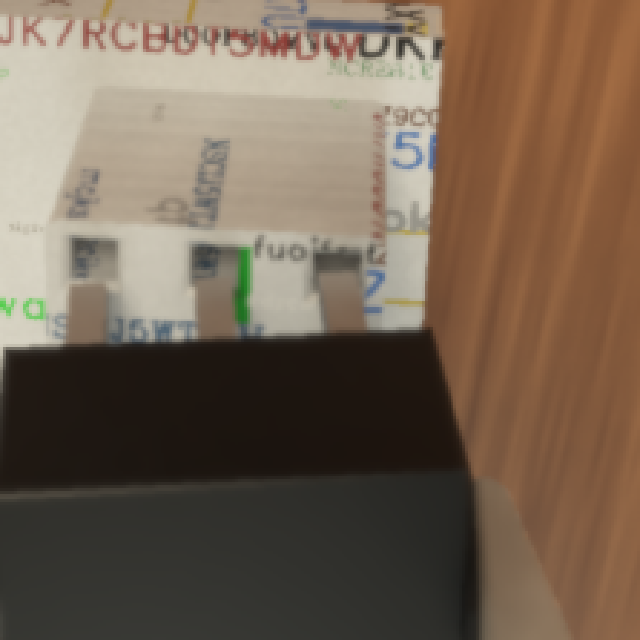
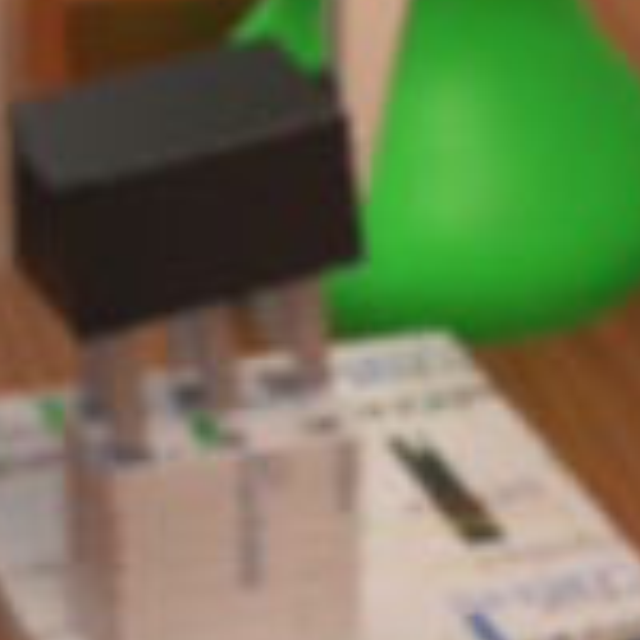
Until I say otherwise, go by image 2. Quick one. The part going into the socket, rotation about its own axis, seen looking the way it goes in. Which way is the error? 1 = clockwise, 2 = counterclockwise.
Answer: 2
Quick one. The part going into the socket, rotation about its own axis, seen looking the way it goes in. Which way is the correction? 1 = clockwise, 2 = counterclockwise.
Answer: 1
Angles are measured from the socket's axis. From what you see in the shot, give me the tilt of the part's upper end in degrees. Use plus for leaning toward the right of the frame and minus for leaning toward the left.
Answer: -7°
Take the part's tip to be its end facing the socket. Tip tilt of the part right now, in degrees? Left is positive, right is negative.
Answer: -7°
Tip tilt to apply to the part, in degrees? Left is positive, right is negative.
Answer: +7°
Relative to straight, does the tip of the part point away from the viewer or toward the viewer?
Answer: away
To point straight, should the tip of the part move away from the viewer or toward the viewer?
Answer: toward
